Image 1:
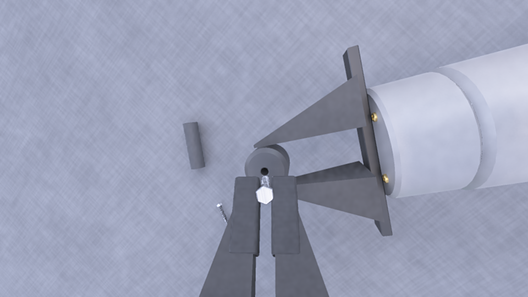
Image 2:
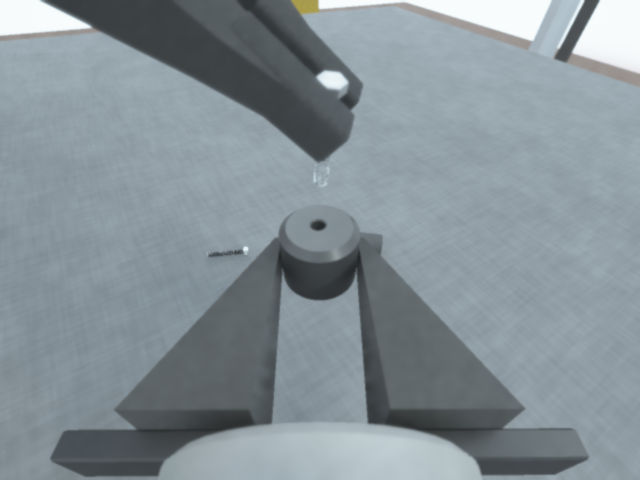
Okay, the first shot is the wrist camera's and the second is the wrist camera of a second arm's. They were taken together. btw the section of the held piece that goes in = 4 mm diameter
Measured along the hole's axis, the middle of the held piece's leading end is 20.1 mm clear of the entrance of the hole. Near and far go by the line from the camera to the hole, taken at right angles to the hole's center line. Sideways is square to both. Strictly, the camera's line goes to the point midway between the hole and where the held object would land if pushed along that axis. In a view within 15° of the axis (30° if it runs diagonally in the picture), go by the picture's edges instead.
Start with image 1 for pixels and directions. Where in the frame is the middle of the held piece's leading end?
[265, 179]
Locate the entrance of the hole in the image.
[264, 171]
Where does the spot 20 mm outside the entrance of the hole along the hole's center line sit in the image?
[258, 182]
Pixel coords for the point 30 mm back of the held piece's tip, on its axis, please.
[264, 195]
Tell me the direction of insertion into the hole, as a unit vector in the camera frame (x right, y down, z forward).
[0.17, -0.18, 0.97]
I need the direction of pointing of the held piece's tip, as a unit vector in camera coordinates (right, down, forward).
[0.03, -0.07, 1.00]
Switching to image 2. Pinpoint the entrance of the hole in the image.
[318, 224]
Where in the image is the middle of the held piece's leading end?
[320, 182]
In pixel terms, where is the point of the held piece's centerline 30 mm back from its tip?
[331, 79]
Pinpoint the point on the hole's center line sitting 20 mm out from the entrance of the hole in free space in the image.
[317, 174]
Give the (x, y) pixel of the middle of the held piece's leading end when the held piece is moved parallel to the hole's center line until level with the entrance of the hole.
[320, 232]
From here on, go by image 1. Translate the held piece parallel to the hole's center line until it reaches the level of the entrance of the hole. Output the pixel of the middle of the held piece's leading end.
[270, 169]
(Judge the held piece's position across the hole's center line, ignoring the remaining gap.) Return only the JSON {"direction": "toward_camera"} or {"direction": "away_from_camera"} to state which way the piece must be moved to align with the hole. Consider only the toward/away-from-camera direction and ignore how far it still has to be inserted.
{"direction": "away_from_camera"}
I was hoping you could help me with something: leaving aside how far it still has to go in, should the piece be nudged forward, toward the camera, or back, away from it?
back
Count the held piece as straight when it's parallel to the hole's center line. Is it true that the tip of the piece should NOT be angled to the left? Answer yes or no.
yes
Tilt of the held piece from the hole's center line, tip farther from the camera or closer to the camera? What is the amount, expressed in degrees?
Farther, 9.3°
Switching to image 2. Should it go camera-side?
No.
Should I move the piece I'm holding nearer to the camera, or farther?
I should move it farther.
